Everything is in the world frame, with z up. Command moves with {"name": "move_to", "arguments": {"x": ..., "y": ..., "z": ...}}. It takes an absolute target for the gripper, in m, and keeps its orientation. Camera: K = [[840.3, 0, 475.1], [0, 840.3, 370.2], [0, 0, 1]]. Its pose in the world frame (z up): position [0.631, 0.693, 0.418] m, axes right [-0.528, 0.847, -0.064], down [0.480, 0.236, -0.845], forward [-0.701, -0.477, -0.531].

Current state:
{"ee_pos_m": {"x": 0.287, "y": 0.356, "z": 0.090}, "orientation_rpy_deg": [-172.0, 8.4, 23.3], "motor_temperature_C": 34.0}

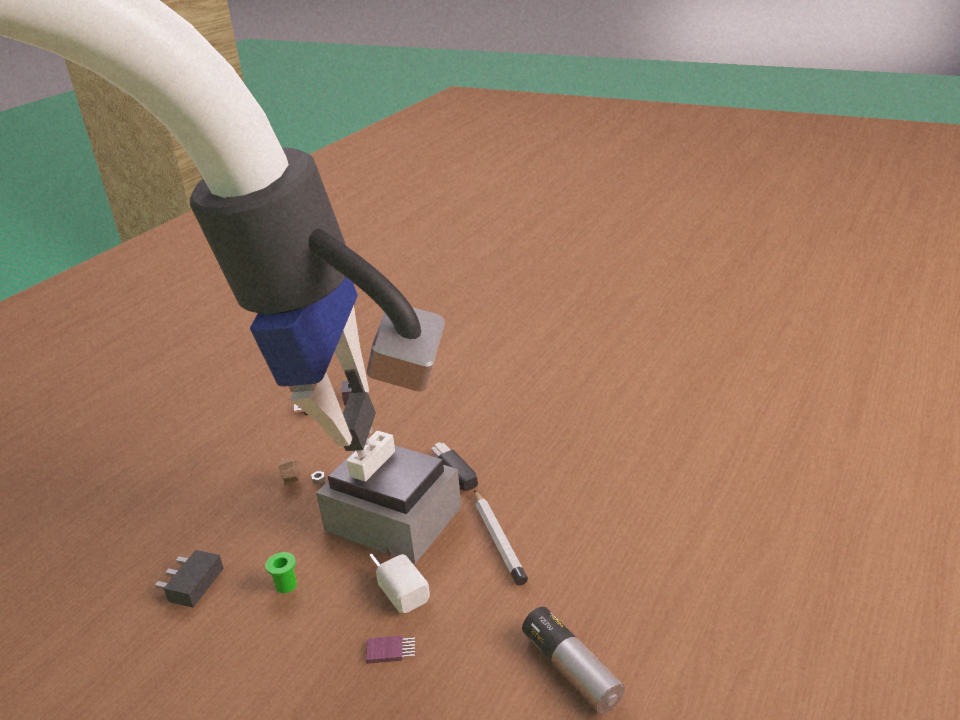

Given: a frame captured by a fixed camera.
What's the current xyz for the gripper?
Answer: {"x": 0.287, "y": 0.356, "z": 0.090}
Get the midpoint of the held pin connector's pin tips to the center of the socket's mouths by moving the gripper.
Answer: {"name": "move_to", "arguments": {"x": 0.286, "y": 0.358, "z": 0.086}}
